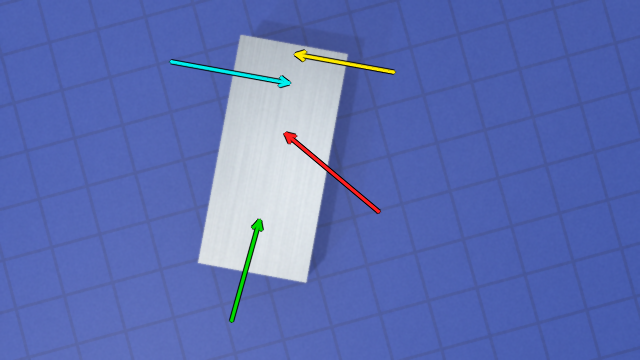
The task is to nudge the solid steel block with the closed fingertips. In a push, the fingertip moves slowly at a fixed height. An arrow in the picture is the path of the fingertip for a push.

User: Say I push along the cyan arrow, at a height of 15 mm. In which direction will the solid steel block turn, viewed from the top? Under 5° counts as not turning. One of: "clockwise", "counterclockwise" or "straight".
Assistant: clockwise
